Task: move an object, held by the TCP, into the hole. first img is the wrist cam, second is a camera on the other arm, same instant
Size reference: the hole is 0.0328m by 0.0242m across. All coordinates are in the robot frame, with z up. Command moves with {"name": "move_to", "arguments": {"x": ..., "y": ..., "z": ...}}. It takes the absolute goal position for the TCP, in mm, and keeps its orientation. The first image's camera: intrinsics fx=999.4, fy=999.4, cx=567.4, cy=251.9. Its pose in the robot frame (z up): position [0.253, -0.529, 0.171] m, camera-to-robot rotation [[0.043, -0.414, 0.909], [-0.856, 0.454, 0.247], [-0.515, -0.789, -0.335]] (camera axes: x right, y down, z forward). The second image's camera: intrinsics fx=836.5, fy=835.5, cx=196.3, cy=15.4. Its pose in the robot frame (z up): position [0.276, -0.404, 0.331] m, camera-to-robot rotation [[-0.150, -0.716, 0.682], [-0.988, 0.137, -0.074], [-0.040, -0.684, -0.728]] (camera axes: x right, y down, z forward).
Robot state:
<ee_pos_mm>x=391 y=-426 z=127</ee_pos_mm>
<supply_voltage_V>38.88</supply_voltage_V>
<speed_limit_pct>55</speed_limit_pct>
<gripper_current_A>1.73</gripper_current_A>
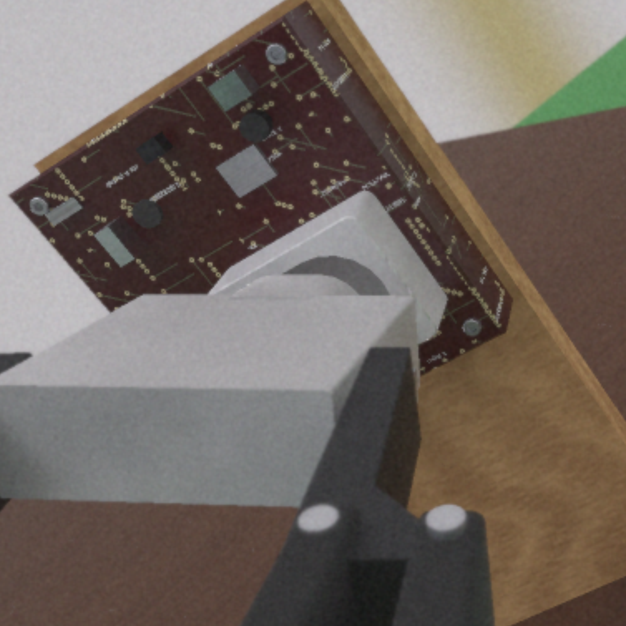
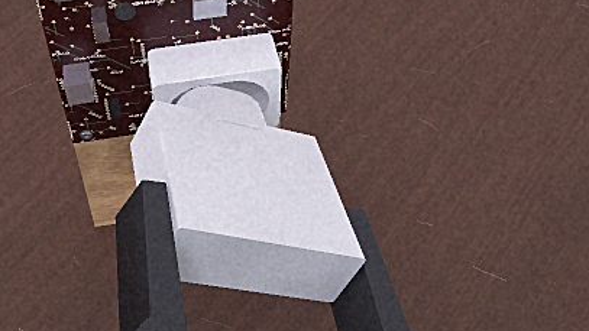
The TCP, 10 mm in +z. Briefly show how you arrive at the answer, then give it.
Now at x=391 y=-426 z=127
Move by x=0 y=0 z=10
x: 391 + 0 = 391
y: -426 + 0 = -426
z: 127 + 10 = 137
Answer: {"name": "move_to", "arguments": {"x": 391, "y": -426, "z": 137}}
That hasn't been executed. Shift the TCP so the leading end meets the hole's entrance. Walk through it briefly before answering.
Now at x=391 y=-426 z=127
Move by x=3 y=-1 z=-2
x: 391 + 3 = 394
y: -426 - 1 = -427
z: 127 - 2 = 125
Answer: {"name": "move_to", "arguments": {"x": 394, "y": -427, "z": 125}}
